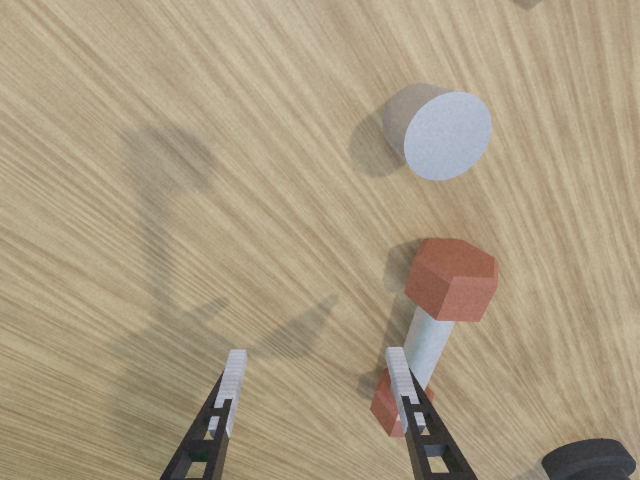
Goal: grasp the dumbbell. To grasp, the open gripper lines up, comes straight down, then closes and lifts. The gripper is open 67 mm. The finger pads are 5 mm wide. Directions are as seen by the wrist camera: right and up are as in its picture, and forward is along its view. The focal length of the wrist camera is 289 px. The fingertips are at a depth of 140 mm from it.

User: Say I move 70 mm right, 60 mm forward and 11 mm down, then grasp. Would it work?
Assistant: Yes
